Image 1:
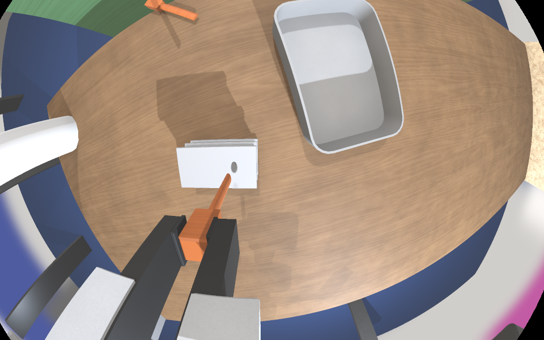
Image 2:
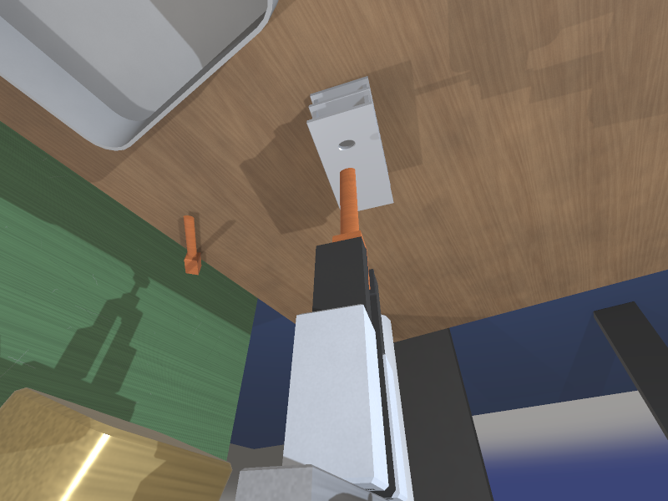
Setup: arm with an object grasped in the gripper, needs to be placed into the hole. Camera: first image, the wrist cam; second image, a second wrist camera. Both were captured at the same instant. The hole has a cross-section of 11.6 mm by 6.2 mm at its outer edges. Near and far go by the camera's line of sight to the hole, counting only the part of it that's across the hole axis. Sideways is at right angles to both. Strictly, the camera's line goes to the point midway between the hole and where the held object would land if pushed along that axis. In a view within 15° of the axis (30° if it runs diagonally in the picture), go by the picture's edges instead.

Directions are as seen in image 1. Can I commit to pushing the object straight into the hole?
Yes. It's lined up and straight, so slide it straight in.
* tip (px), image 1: (228, 178)
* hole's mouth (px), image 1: (233, 167)
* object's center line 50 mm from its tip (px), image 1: (214, 208)
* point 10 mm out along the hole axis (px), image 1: (232, 170)
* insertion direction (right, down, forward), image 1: [0.00, -0.33, 0.94]
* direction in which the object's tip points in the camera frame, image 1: [0.00, -0.33, 0.94]
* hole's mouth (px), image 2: (346, 145)
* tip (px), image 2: (347, 171)
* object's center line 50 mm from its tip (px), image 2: (349, 225)
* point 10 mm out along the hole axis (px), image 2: (347, 152)
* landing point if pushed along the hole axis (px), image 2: (346, 145)
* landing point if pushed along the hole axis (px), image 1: (234, 167)
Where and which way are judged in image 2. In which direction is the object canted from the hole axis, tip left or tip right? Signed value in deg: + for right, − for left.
0
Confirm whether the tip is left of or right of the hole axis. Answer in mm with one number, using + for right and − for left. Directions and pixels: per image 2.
-0.2
